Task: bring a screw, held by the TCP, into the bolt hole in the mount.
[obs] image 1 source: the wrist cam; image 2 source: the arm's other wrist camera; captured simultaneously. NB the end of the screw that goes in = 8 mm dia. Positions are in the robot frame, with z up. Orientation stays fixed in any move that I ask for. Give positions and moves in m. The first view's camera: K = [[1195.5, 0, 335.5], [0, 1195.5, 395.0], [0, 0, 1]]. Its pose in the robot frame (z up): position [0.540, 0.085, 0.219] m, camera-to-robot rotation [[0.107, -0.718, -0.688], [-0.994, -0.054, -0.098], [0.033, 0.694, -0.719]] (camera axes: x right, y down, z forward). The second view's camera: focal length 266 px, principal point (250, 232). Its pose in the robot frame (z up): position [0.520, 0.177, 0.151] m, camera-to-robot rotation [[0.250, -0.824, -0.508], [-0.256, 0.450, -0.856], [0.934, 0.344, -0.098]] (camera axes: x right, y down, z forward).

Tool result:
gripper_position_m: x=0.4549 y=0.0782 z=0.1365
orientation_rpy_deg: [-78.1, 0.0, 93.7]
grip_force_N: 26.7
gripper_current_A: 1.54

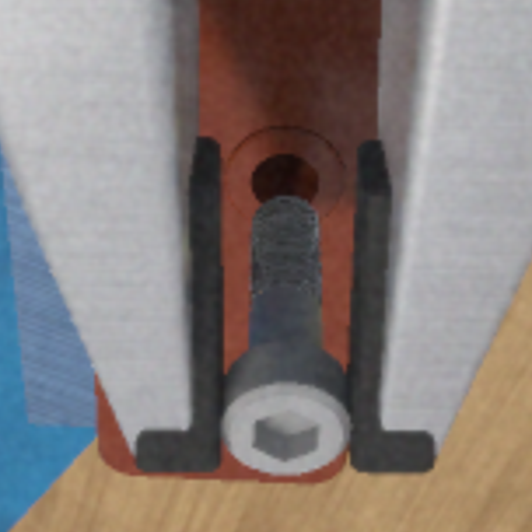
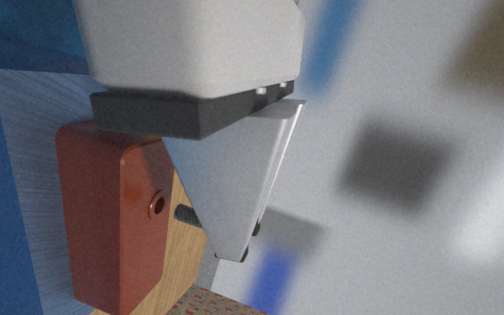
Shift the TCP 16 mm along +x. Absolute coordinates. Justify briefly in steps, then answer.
Now at x=0.4549 y=0.0782 z=0.1365
Move by x=0.0160 y=0.0000 z=0.0000
x: 0.4549 + 0.0160 = 0.4709
y: 0.0782 + 0.0000 = 0.0782
z: 0.1365 + 0.0000 = 0.1365
Answer: x=0.4709 y=0.0782 z=0.1365
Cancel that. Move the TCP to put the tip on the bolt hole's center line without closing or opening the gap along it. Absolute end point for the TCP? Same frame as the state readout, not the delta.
x=0.4543 y=0.0782 z=0.1365
